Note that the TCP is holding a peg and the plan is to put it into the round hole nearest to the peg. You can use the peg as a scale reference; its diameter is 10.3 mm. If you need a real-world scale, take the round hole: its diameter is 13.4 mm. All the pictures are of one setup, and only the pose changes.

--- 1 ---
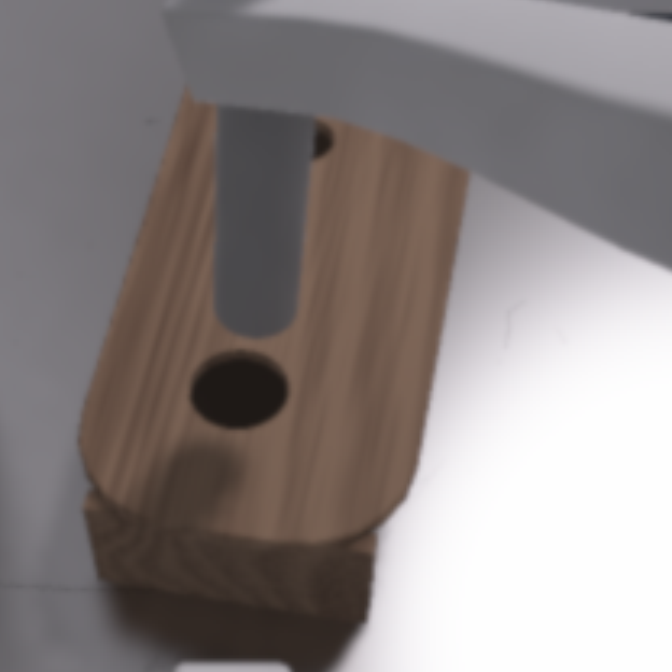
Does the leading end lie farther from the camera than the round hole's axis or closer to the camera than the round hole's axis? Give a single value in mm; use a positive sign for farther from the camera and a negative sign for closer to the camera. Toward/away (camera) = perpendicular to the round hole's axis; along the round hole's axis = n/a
-2.4

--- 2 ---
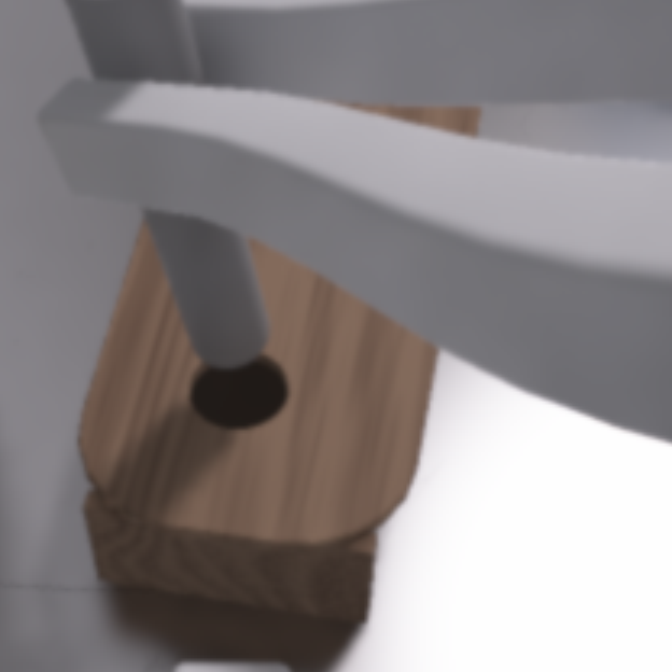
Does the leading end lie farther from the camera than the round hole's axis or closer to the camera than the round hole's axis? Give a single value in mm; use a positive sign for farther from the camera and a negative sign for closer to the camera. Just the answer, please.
0.0

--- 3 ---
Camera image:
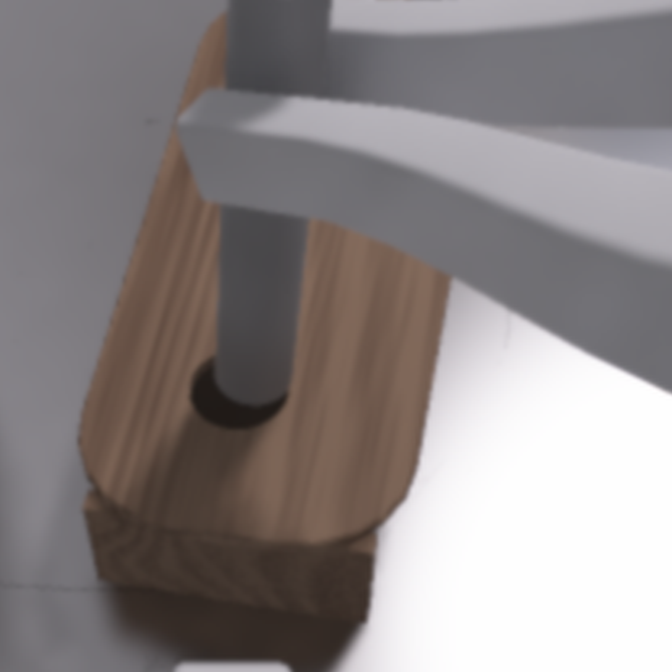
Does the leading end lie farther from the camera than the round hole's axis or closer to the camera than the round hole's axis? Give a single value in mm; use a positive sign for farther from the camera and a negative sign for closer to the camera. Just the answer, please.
0.4

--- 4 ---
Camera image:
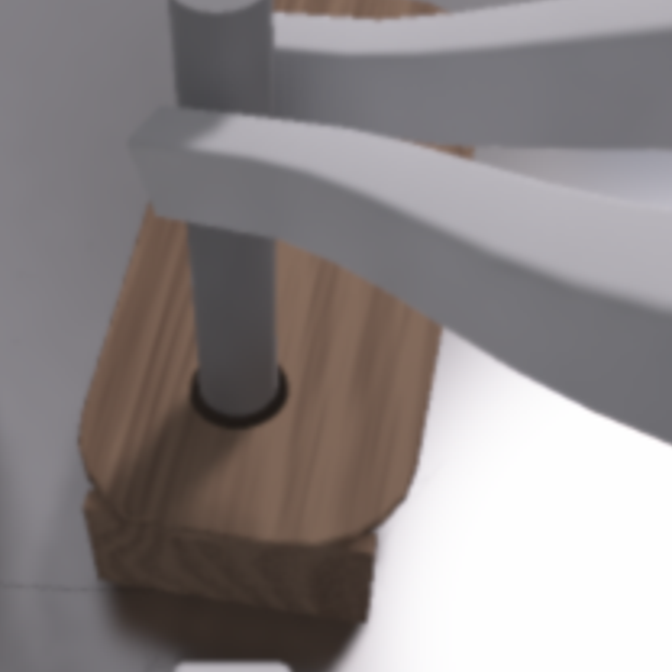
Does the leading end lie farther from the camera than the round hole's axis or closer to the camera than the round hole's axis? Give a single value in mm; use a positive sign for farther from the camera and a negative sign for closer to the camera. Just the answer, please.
0.0

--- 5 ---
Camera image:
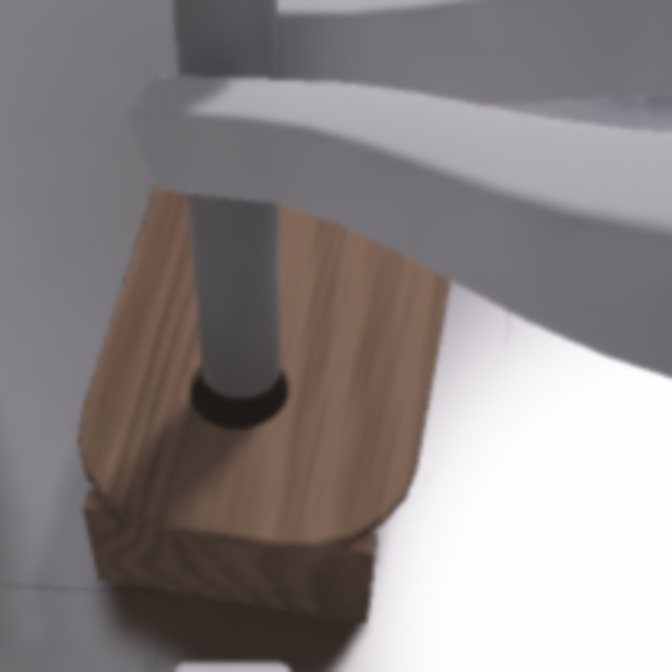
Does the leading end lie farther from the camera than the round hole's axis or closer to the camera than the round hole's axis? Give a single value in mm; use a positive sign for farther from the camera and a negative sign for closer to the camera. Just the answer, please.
-0.4

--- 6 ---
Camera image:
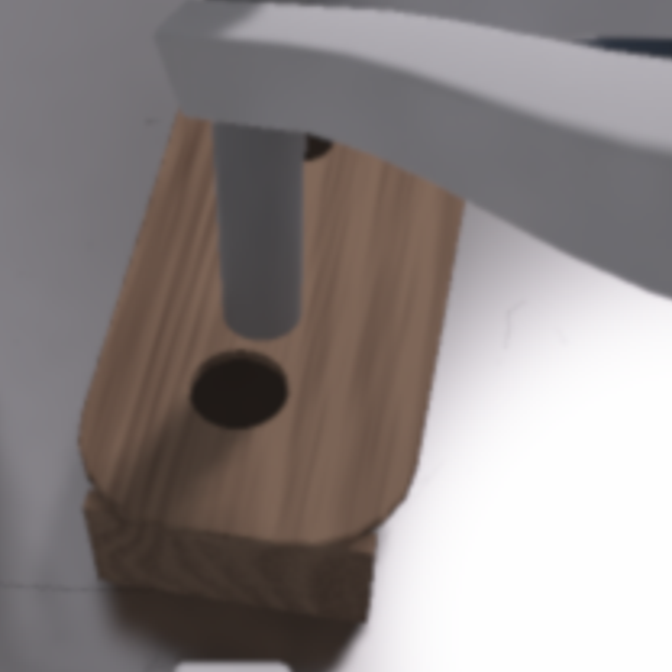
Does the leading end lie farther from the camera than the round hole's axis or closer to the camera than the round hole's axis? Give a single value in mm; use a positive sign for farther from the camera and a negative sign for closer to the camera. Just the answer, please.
4.5

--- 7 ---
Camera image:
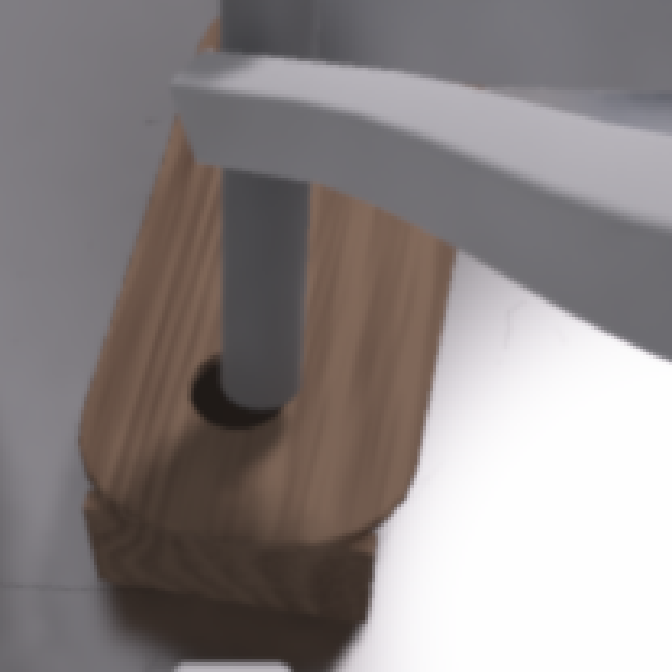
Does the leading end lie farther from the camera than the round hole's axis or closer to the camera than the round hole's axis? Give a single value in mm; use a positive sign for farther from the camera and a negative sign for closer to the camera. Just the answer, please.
-3.2
